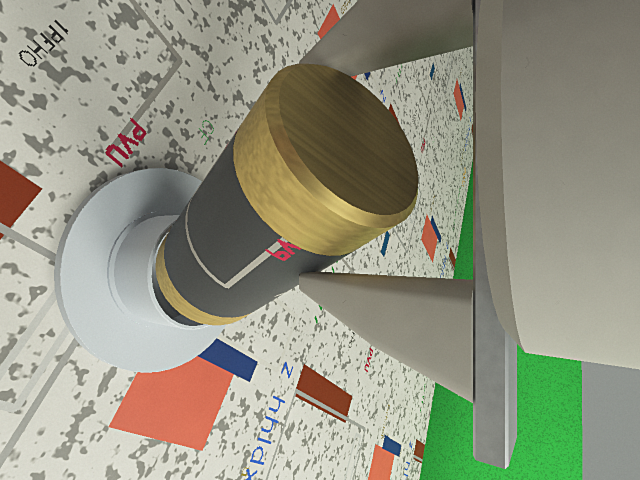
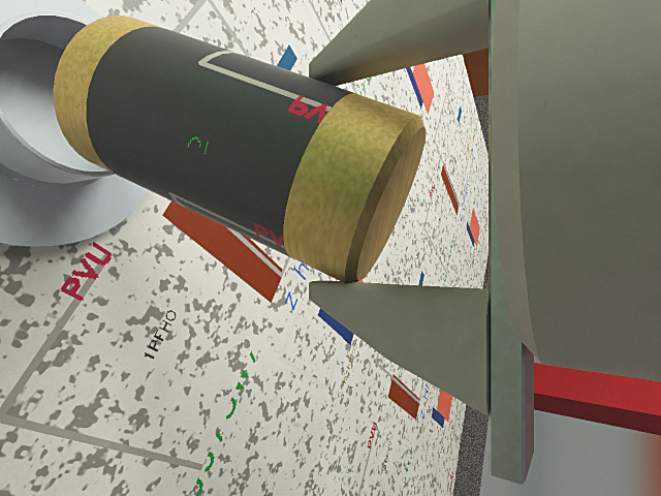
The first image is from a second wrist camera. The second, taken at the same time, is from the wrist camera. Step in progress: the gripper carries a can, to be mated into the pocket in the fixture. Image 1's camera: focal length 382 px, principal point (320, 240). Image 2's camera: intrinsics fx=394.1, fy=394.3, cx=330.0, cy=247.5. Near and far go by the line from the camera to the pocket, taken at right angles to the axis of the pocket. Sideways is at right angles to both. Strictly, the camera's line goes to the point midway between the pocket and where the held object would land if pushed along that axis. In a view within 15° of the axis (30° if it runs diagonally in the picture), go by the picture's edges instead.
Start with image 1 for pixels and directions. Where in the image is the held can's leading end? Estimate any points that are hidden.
(213, 271)
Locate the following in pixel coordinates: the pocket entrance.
(201, 271)
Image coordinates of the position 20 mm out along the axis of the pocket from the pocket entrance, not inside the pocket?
(235, 273)
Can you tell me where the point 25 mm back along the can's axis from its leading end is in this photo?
(239, 246)
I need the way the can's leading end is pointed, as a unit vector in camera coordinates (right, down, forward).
[-0.57, 0.40, 0.72]
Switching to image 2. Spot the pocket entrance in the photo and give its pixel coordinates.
(84, 97)
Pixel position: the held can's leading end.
(120, 96)
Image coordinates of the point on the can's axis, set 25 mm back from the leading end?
(187, 123)
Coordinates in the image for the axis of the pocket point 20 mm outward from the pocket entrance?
(119, 81)
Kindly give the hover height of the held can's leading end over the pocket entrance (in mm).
12.4 mm
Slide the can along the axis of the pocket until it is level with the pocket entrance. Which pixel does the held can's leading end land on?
(99, 104)
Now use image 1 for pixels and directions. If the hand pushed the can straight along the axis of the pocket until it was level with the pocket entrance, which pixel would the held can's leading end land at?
(192, 269)
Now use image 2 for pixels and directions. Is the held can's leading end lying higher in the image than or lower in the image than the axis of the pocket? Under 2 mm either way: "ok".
lower
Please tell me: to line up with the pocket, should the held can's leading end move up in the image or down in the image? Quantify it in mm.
up, 3.4 mm
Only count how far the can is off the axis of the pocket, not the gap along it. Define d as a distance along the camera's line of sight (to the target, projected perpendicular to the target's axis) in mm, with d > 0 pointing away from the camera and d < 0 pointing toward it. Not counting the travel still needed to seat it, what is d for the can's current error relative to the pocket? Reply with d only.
3.1
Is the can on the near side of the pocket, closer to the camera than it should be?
No
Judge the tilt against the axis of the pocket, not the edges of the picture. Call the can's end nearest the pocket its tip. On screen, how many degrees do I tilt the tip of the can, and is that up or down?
30°, down
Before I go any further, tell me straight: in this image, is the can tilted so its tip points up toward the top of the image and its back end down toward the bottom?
Yes
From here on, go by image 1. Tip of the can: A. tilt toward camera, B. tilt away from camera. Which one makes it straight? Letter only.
A
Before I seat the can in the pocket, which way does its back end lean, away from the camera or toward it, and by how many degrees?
Toward the camera, by 21 degrees.
